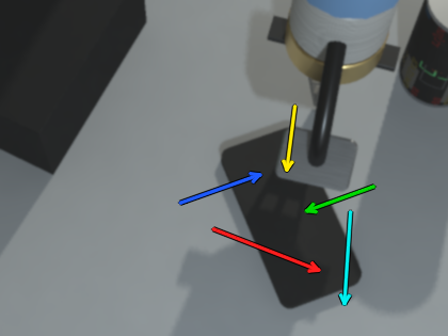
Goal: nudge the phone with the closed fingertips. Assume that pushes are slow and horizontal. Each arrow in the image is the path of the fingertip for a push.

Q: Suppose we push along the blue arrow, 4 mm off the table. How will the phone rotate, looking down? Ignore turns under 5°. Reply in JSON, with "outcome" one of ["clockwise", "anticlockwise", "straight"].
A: {"outcome": "clockwise"}
